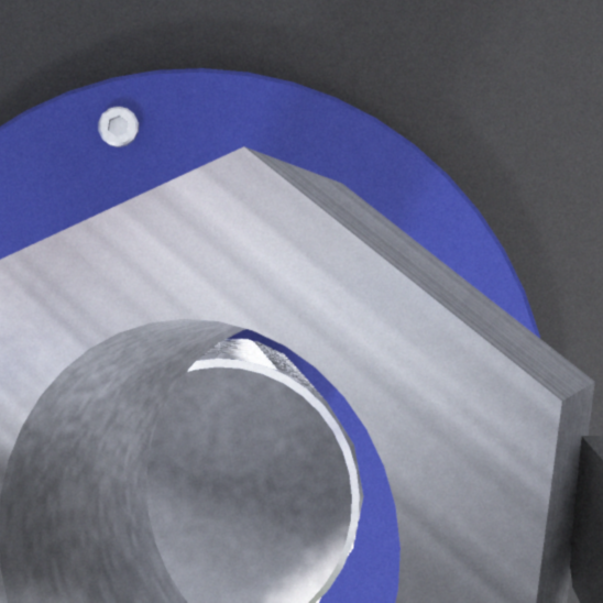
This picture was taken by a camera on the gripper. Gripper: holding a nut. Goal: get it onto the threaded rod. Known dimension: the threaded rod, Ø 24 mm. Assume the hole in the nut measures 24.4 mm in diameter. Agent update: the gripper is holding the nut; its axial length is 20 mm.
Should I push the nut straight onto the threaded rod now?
Not yet. Swing the nut's rear end 21° right, pivoting on its leading end. Move the nut 0.61 cm left and 0.27 cm toward the bottom of the picture. Then slide it straight on.
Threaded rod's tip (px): x=220, y=500
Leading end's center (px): x=300, y=489
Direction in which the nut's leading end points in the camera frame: [0.34, 0.11, 0.93]
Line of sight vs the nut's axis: 20°
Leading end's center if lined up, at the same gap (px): x=215, y=528
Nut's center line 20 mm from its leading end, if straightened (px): x=315, y=542
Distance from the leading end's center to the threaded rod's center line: 0.67 cm
